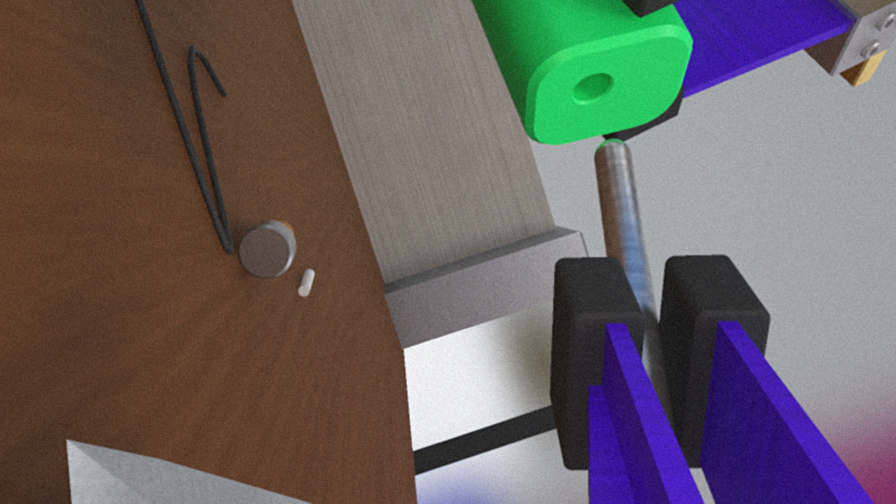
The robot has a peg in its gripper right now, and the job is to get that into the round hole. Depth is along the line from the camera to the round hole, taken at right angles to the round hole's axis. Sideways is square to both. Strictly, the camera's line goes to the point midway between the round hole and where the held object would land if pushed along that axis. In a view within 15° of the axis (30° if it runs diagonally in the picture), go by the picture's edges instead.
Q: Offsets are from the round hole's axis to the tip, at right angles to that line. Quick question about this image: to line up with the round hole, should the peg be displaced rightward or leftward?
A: It should be displaced rightward.
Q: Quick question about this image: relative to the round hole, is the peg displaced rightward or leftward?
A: It's displaced leftward.
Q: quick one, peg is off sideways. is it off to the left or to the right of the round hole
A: to the left
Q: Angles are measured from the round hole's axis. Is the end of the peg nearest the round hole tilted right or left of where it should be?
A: right
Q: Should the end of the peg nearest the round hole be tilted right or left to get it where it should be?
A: left
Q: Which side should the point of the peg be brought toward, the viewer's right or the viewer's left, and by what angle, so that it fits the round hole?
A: The viewer's left, 13.3°
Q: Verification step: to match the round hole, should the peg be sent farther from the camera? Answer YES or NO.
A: YES
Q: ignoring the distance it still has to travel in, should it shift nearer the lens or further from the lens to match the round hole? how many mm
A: further from the lens, 5.9 mm
